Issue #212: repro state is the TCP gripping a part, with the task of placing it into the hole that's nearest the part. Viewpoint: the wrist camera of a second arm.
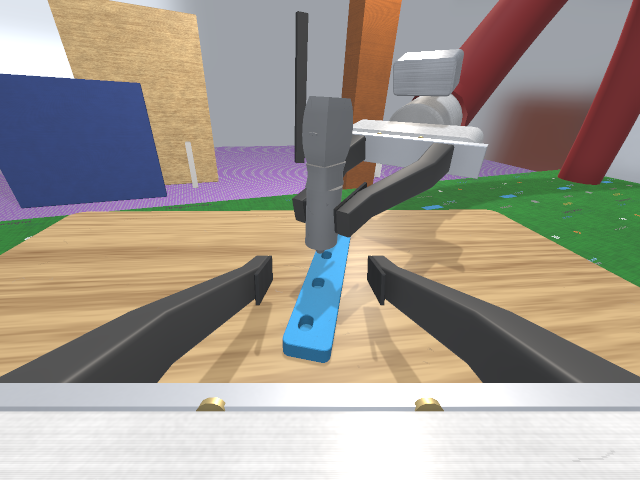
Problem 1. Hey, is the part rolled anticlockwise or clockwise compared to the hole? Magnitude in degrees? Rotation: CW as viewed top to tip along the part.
clockwise, 25 deg
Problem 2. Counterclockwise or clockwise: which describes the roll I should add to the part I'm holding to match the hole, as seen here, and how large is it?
Counterclockwise, 25°.
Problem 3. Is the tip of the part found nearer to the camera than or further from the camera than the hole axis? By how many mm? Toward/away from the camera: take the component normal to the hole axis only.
further, 1.5 mm
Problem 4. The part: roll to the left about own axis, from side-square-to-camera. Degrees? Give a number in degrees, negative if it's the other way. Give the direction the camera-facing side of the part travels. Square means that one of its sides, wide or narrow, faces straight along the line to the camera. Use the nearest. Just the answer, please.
33
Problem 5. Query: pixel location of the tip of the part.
(320, 251)
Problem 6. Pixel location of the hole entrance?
(318, 282)
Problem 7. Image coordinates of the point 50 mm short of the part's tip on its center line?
(326, 169)
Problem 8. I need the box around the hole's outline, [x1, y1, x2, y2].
[311, 277, 324, 288]
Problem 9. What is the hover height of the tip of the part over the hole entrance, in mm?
22.7 mm
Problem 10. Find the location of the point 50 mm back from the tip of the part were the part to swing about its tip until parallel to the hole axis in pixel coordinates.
(326, 169)
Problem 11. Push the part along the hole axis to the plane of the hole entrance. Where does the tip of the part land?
(318, 281)
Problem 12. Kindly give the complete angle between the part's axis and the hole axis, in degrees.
0 deg
